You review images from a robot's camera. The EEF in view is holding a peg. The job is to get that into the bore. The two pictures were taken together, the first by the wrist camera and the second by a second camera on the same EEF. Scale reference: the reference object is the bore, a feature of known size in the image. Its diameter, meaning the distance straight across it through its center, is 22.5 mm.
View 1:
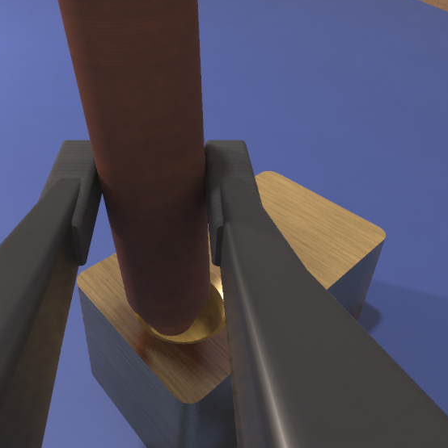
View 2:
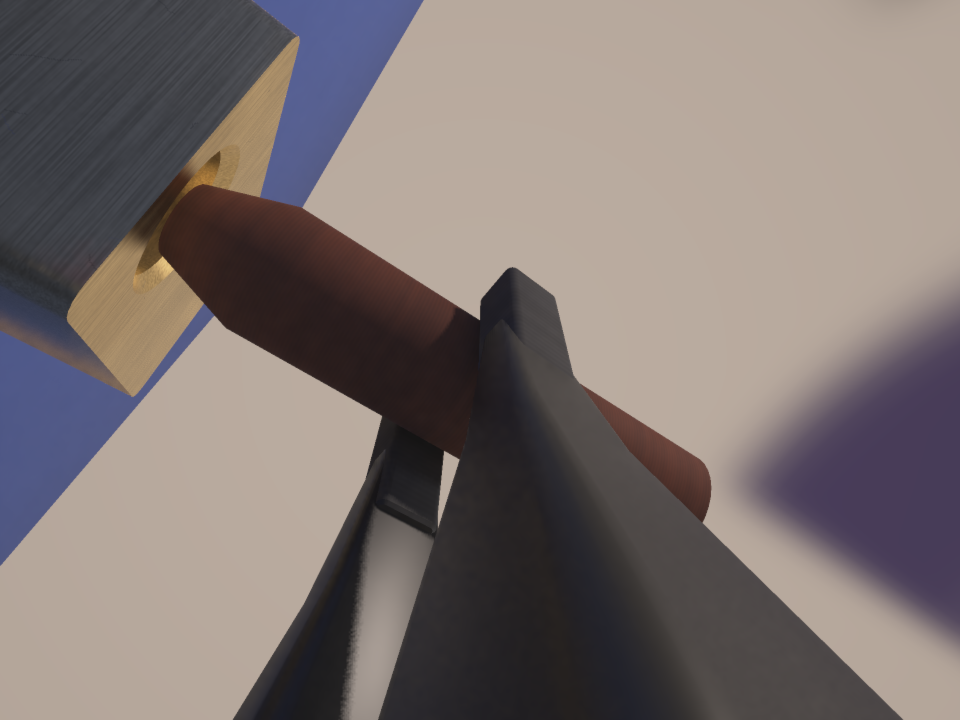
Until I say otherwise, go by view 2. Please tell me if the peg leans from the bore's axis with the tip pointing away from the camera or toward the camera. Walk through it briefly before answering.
Tip at (185, 220)
30 mm back along its center line: (373, 332)
If it were straight, that would be at (369, 335)
The difference has a component of 3.0 px toward the camera
At about 0.88 px/mm, that's 3.0 / 0.88 = 3.4 mm
Its back end leans asin(3.4 / 30) = 7° that way, so its tip points away from the camera
=> away
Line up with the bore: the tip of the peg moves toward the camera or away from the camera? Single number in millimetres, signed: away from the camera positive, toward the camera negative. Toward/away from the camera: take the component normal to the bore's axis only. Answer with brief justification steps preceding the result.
View 2: tip at (185, 220), bore at (189, 220)
View 1: tip at (171, 315), bore at (182, 300)
Let g be the gap along the axis, d the offset away from view 2's camera, and s the offset downward in view 2
s ≈ 0.4 mm
In view 2 it looks -0.4 mm out along the axis: 0.98 g + 0.2 d = -0.4
In view 1 it looks -3.7 mm out along the axis: 0.65 g + 0.67 d - 0.37 s = -3.7
Solving: g = 0.8 mm, d = -6.1 mm
=> 6.1
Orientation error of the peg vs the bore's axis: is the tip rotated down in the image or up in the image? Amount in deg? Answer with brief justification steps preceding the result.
Tip at (185, 220)
30 mm back along its center line: (373, 332)
If it were straight, that would be at (369, 335)
The difference has a component of 4.3 px up in the image
At about 6.5 px/mm, that's 4.3 / 6.5 = 0.7 mm
Its back end leans asin(0.7 / 30) = 1° that way, so its tip points down in the image
=> down, 1°
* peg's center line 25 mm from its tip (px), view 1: (163, 249)
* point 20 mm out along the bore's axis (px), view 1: (183, 244)
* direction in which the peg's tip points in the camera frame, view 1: [0.08, 0.80, 0.60]
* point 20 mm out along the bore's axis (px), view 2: (309, 294)
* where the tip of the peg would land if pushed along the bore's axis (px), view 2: (179, 216)
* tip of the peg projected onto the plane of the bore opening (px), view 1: (171, 317)
